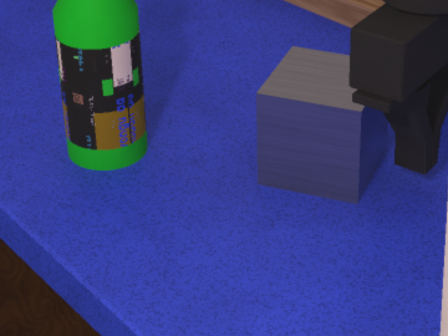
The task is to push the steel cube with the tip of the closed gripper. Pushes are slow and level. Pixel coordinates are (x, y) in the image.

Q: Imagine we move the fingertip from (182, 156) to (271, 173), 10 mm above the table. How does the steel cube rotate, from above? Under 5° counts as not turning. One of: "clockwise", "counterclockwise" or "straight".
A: counterclockwise
